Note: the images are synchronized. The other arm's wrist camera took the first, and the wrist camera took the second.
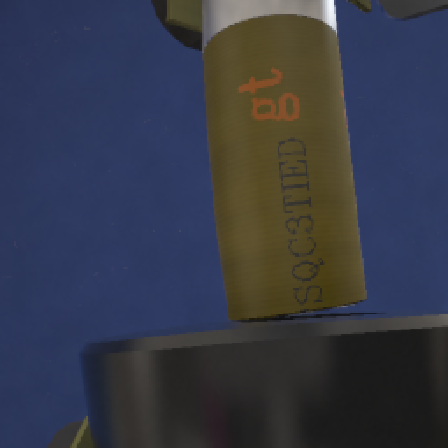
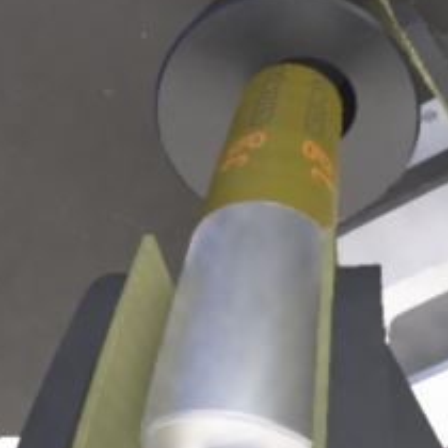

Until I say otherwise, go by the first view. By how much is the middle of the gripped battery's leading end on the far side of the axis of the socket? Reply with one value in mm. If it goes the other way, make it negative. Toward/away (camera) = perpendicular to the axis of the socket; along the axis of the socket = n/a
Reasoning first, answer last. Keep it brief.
The first view: tip at (298, 309), socket at (313, 316)
The second view: tip at (290, 109), socket at (304, 106)
Let g be the gap along the axis, d the offset away from the first view's camera, and s the offset to the right in the first view
s ≈ -1.9 mm
In the first view it looks 1.0 mm out along the axis: 1.0 g + 0.02 d = 1.0
In the second view it looks -2.3 mm across the axis (right is positive): -0.79 d + 0.61 s = -2.3
Solving: g = 1.0 mm, d = 1.4 mm
Answer: 1.4
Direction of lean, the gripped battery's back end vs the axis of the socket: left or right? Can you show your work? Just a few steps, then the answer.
Tip at (298, 309)
30 mm back along its center line: (274, 96)
If it were straight, that would be at (292, 99)
The difference has a component of 18.1 px left
At about 7.44 px/mm, that's 18.1 / 7.44 = 2.4 mm
Its back end leans asin(2.4 / 30) = 5° that way, so its tip points right
Answer: Left
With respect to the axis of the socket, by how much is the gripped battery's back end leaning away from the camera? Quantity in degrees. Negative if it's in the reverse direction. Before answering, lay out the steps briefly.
If it were straight, the gripped battery would be seen about 90° from end-on
It's seen about 86° from end-on
Its back end leans 90 - 86 = 4° closer to the camera, so its tip points farther from the camera
Answer: -4
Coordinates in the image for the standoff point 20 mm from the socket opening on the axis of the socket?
(307, 166)
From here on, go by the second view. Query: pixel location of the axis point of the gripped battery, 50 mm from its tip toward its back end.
(249, 336)
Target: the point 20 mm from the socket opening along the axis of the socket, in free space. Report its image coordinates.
(295, 158)
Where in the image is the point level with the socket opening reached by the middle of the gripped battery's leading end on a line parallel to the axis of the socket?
(290, 107)
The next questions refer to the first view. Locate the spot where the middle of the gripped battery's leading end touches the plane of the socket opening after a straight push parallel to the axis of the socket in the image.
(298, 317)
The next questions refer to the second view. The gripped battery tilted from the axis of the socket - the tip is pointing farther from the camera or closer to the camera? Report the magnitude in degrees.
Closer, 6°
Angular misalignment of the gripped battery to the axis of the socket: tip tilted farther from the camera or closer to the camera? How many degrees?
Closer, 6°
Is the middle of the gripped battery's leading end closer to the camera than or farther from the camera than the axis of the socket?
Farther
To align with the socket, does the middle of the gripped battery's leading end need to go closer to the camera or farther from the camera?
Closer
